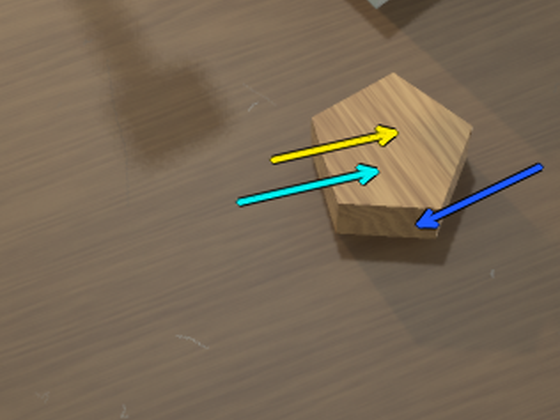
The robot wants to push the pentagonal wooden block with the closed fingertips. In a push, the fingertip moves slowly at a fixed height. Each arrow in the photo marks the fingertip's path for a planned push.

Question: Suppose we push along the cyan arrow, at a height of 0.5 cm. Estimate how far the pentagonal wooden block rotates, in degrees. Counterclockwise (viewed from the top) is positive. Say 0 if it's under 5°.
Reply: 0
